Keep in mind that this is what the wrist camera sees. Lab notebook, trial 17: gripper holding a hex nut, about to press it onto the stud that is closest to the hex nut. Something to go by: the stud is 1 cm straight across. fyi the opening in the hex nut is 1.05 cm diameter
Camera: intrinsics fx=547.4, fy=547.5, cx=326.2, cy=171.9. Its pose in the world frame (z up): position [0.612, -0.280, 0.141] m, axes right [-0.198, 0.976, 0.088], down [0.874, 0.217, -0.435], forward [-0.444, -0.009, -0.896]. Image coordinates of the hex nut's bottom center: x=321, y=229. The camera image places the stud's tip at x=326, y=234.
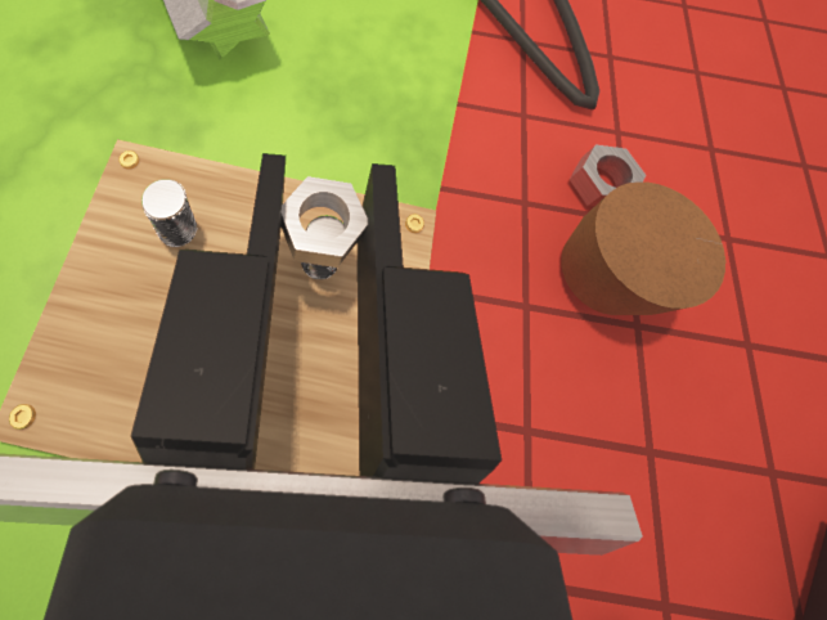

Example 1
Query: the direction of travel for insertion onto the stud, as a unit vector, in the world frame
[0.00, 0.00, -1.00]
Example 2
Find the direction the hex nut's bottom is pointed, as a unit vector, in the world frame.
[0.00, 0.00, -1.00]
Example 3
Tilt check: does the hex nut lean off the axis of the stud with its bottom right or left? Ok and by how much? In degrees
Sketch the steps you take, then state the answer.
Bottom at x=321, y=229
10 mm back along its center line: x=325, y=212
If it were straight, that would be at x=324, y=212
The difference has a component of 0.0 px right
At about 4.97 px/mm, that's 0.0 / 4.97 = 0.0 mm
Its upper end leans asin(0.0 / 10) = 0° that way
=> 0 deg
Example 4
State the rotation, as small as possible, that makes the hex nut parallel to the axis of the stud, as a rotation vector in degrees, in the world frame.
[0, 0, 0]
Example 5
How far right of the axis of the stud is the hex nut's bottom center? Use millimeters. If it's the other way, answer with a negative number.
-1.5
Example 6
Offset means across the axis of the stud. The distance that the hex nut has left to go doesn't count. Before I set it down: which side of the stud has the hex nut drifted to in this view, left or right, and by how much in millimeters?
Left, 1.5 millimeters
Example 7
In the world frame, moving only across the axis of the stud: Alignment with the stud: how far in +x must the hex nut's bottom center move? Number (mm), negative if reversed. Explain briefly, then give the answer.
Move right ≈ 1.5 mm, along [0.03, 1.00, 0.00]
Move away from the camera ≈ 0.0 mm, along [-1.00, 0.03, 0.00]
x: 1.5 × 0.03 + 0.0 × -1.0 = 0.0 mm
=> 0.0
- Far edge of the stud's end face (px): x=331, y=215
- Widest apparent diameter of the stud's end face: 43 px
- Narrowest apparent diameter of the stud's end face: 41 px
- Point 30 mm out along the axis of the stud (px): x=342, y=176
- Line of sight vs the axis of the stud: 20 deg
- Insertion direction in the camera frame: [-0.09, 0.44, 0.90]
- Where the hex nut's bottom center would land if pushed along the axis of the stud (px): x=320, y=233
